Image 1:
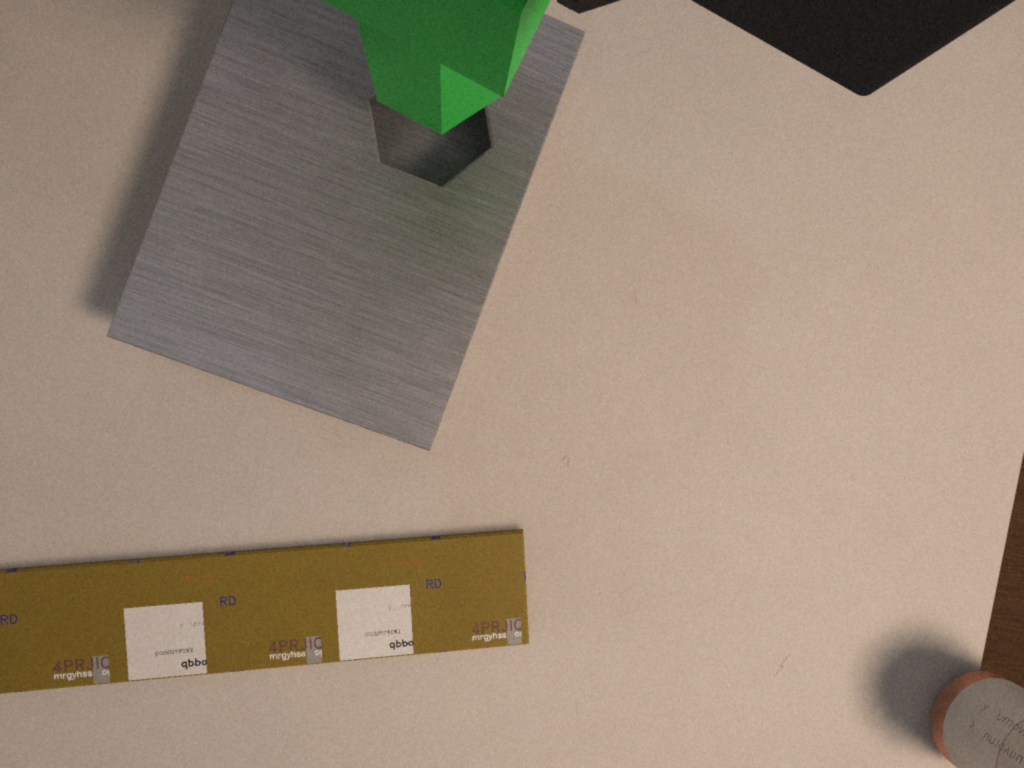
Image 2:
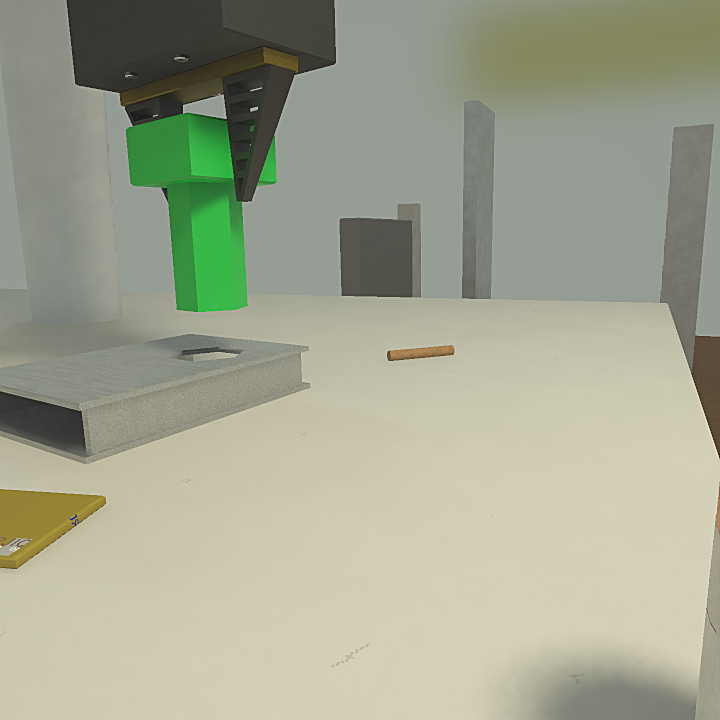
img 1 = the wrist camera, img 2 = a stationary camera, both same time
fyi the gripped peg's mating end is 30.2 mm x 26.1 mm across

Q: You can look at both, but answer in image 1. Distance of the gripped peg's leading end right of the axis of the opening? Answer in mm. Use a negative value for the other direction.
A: 1.9
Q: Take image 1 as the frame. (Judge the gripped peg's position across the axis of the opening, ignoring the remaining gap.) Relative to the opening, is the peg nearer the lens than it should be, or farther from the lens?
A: Farther
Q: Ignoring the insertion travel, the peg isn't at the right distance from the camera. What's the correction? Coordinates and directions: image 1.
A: Bring it closer to the camera.
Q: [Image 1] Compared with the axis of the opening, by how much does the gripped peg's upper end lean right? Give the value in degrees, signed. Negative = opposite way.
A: 0.1
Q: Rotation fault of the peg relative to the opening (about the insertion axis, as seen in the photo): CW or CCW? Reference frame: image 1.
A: CW
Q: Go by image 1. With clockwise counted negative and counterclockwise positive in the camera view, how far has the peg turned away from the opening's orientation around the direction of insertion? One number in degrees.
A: -5.4°
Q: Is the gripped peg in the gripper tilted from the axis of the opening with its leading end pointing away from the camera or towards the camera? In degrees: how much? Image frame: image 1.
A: towards, 0.3°
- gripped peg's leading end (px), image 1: (436, 63)
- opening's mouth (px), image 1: (430, 121)
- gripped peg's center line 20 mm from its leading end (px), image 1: (434, 12)
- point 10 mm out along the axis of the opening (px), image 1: (429, 104)
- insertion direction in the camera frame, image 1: [-0.10, -0.03, 0.99]
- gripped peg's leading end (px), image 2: (213, 308)
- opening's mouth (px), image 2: (207, 353)
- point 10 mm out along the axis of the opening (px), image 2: (205, 330)
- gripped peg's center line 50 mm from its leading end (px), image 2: (204, 188)
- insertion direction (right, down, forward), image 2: [0.02, 0.98, 0.20]
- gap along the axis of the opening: 19.2 mm
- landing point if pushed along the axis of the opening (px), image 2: (216, 351)
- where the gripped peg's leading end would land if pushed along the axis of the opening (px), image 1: (437, 100)
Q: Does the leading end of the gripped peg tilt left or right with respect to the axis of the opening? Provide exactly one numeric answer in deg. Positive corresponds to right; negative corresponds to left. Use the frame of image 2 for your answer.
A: -0.2
